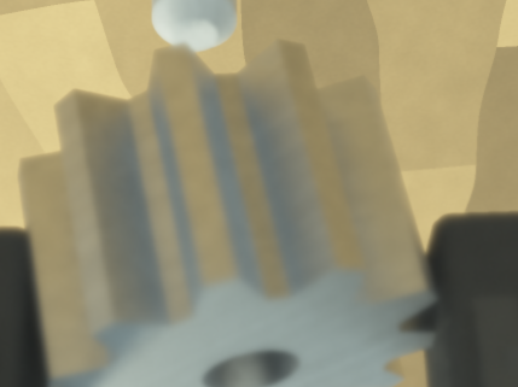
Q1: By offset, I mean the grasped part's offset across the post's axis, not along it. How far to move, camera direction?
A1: 1 mm toward the camera.
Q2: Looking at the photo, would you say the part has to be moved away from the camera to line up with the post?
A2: No
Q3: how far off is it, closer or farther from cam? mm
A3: farther, 1 mm
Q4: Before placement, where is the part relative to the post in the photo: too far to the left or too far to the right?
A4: It's too far to the right.
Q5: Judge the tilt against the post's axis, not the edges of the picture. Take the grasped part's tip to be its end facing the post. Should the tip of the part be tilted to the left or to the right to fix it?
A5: The tip should be tilted to the right.
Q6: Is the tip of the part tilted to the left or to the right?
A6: The tip is tilted to the left.
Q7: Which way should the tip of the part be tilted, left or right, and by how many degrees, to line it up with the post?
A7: Right, 10 degrees
